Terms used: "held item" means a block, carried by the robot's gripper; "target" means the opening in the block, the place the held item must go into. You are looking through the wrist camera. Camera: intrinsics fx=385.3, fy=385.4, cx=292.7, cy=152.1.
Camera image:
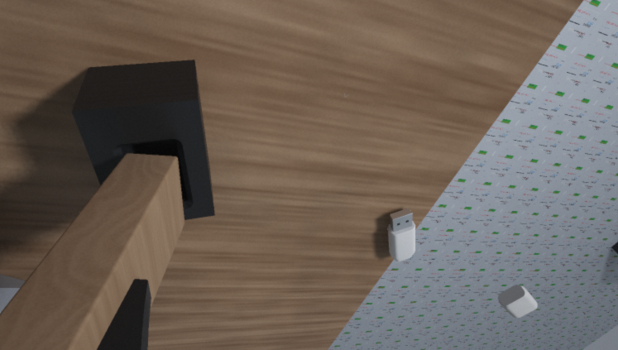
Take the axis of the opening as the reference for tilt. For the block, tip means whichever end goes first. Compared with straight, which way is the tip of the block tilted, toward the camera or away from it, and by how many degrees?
Away from the camera, 5°
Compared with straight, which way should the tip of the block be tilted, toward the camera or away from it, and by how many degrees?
Toward the camera, 5°
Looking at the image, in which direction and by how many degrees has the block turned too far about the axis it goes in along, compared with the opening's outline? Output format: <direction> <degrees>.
clockwise 3
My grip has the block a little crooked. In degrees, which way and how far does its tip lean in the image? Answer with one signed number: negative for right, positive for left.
-16°
